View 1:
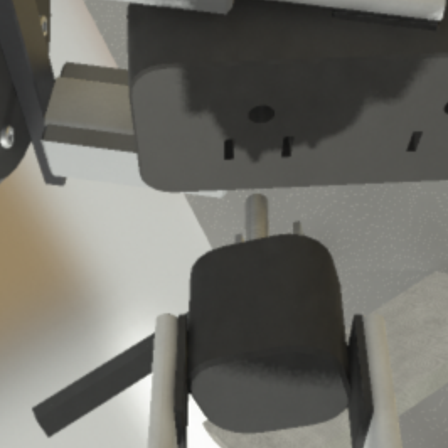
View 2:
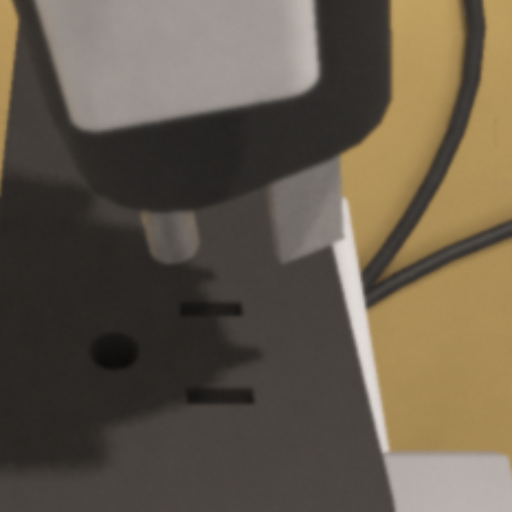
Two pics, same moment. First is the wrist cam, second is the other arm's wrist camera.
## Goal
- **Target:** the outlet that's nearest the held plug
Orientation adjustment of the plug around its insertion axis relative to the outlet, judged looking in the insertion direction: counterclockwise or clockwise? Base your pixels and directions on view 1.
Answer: clockwise
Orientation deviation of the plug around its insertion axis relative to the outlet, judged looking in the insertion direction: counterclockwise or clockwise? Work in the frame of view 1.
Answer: counterclockwise
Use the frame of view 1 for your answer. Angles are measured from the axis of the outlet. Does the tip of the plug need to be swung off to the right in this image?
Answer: No.
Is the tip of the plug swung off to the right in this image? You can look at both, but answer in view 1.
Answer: Yes.
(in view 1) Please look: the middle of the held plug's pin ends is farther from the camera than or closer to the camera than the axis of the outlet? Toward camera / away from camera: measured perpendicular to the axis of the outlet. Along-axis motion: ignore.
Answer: Farther
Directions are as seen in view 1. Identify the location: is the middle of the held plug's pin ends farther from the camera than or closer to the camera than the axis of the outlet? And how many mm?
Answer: 5.2 mm farther
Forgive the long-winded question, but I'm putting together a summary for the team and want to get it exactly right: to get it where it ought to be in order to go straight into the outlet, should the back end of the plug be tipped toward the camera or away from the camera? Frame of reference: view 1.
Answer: Away
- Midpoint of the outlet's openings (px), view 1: (259, 133)
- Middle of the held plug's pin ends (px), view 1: (264, 220)
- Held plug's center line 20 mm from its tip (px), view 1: (266, 294)
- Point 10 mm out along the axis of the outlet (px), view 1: (263, 172)
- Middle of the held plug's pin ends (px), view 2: (231, 226)
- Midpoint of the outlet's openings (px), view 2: (168, 350)
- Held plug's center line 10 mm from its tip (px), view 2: (218, 149)
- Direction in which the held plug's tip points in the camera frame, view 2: [0.21, 0.65, 0.73]
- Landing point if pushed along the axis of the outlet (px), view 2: (216, 352)
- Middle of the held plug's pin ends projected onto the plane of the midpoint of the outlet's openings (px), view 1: (257, 148)
